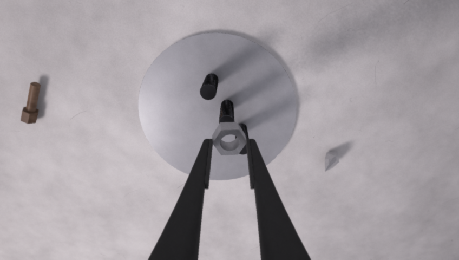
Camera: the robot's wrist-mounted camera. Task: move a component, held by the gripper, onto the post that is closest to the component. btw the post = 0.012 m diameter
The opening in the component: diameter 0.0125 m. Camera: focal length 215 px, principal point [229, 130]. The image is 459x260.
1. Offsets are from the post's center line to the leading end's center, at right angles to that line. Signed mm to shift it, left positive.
2 mm
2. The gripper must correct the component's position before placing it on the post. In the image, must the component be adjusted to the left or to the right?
To the left
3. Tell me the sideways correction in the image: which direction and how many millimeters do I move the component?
Left, 2 mm
